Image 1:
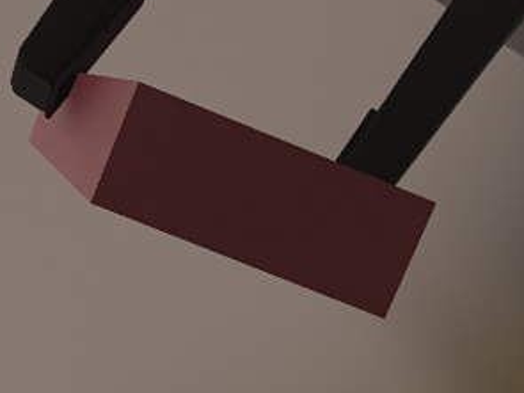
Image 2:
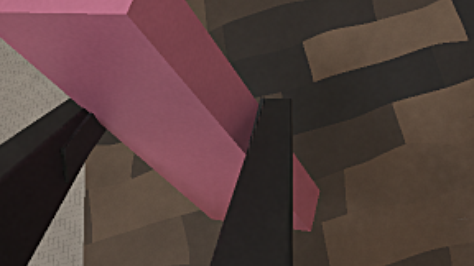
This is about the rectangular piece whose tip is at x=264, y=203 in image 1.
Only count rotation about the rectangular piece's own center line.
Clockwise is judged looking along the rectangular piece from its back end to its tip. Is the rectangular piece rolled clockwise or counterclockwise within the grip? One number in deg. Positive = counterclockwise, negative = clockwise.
-11

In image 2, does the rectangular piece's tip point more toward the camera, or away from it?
away

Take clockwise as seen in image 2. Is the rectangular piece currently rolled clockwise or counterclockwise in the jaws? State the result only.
clockwise

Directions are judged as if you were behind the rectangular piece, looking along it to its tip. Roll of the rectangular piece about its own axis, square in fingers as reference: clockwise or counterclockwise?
clockwise
